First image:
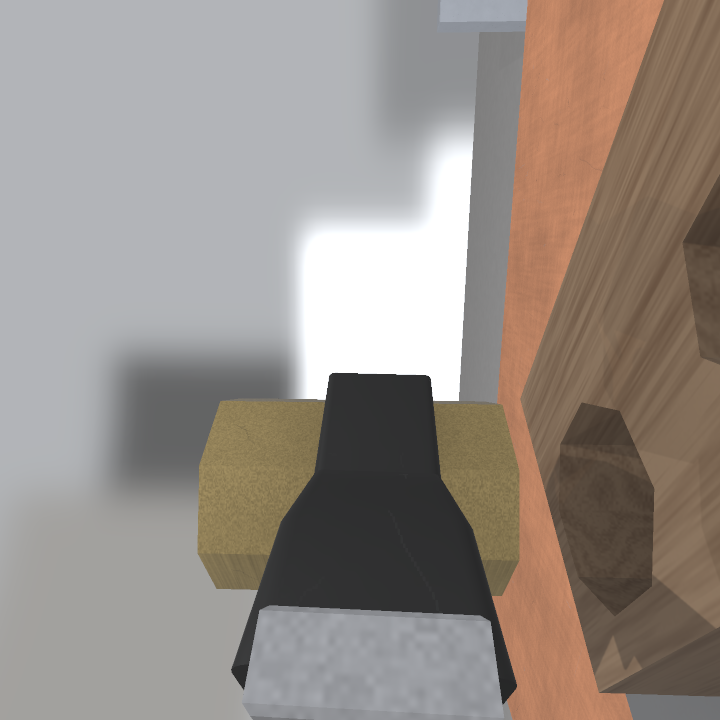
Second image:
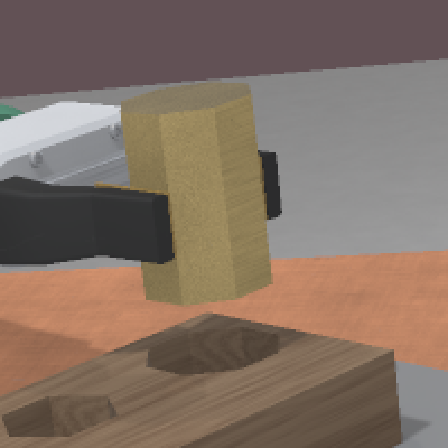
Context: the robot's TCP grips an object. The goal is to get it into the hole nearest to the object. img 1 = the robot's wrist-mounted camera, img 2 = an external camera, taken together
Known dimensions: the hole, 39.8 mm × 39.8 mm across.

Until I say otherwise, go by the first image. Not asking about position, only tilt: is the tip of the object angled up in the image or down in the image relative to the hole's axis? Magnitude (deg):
0.0°
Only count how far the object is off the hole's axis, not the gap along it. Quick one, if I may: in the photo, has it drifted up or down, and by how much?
Up, 2 mm
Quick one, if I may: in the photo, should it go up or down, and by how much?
Down, 2 mm
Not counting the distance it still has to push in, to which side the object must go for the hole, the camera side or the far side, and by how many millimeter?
To the camera side, 1 mm.
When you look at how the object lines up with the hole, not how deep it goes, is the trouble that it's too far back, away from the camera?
Yes
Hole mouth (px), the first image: [596, 501]
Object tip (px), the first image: [492, 490]
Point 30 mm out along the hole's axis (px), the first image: [452, 498]
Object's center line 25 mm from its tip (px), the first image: [374, 488]
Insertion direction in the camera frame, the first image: [1.00, 0.01, -0.03]
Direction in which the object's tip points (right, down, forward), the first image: [1.00, 0.01, -0.03]
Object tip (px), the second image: [208, 284]
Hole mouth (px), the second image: [212, 350]
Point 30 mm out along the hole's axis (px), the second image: [200, 255]
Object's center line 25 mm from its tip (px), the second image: [198, 202]
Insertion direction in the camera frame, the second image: [0.15, 0.93, 0.33]
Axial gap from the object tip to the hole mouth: 21 mm
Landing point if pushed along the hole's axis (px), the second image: [216, 351]
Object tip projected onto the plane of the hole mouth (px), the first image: [594, 492]
